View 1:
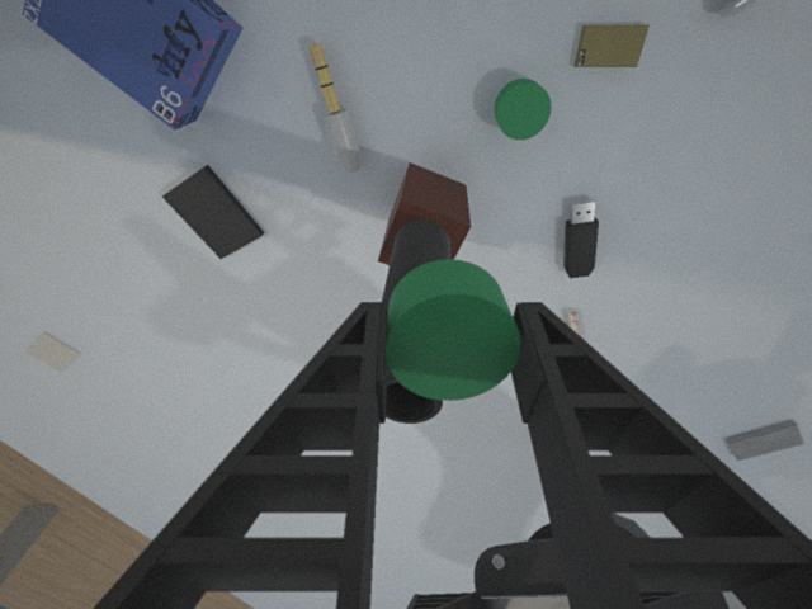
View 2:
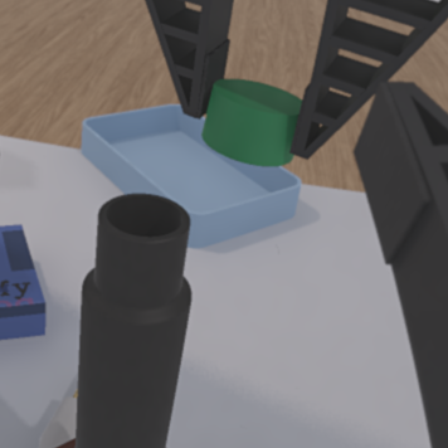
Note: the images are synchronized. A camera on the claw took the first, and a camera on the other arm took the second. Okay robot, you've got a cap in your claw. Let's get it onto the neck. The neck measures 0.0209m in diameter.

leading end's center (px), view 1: [446, 311]
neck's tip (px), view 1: [406, 402]
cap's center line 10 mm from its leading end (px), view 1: [450, 338]
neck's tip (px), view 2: [144, 215]
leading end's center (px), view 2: [247, 145]
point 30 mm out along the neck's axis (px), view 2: [156, 90]
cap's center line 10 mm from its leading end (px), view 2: [257, 110]
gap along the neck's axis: 5 mm
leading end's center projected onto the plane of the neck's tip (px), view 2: [244, 164]
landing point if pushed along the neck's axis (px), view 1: [446, 296]
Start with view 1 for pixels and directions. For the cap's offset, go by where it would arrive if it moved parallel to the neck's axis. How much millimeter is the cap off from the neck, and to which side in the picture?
8 mm to the right
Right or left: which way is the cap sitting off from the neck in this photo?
right
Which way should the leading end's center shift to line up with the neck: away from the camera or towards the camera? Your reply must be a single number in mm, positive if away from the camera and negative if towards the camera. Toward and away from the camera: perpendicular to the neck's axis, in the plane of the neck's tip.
38
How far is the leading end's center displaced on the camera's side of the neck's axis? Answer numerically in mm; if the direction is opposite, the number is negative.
38
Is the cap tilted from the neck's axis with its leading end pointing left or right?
left
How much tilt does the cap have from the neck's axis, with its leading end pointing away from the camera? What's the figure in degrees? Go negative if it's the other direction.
5
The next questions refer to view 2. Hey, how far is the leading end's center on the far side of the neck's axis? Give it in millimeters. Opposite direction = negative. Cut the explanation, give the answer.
32
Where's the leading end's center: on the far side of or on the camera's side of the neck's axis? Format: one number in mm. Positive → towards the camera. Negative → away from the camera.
-32
